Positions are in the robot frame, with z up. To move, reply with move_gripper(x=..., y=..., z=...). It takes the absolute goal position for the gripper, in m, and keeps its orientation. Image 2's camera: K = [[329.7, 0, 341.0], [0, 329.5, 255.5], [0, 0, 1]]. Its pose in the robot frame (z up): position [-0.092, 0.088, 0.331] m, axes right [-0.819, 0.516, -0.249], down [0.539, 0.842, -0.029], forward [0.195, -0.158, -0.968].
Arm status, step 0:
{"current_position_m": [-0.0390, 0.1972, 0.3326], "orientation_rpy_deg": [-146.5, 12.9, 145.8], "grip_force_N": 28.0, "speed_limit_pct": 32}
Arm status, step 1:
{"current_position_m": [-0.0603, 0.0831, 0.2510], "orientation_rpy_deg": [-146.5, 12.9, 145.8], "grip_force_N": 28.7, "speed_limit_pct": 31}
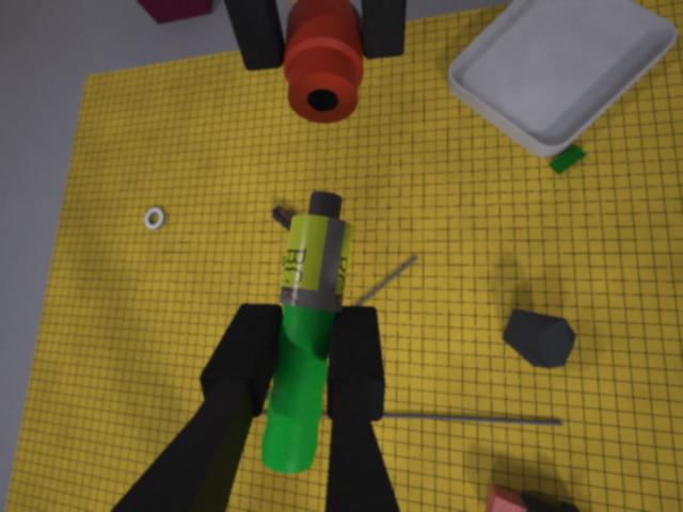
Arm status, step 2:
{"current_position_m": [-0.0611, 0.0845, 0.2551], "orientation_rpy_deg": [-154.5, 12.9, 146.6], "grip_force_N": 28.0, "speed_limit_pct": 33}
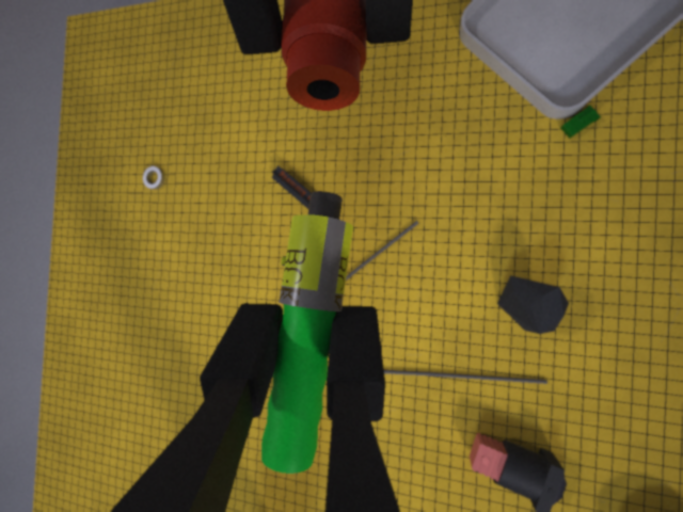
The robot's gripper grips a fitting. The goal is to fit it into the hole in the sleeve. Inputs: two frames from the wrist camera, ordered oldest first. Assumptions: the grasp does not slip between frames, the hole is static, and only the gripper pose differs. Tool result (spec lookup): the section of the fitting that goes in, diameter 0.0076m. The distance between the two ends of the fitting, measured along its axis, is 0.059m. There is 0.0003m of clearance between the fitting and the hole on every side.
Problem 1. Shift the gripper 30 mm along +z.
move_gripper(x=-0.0611, y=0.0845, z=0.2851)

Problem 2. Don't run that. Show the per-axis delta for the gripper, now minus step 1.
[-0.0008, 0.0014, 0.0041]

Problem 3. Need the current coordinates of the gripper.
[-0.0611, 0.0845, 0.2551]

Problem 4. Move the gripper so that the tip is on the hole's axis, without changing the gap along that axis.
move_gripper(x=-0.0597, y=0.0836, z=0.2553)
